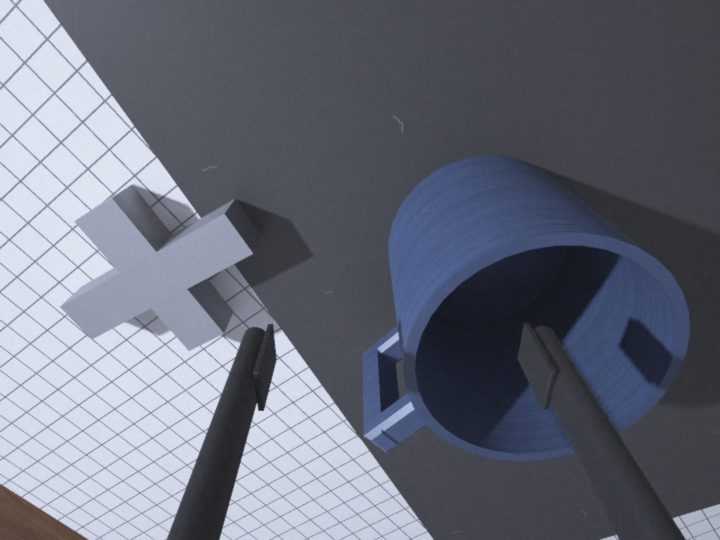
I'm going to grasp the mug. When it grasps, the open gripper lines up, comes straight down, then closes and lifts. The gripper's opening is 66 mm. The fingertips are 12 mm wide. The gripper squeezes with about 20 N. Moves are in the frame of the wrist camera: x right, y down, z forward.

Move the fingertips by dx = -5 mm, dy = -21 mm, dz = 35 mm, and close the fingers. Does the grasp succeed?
Yes
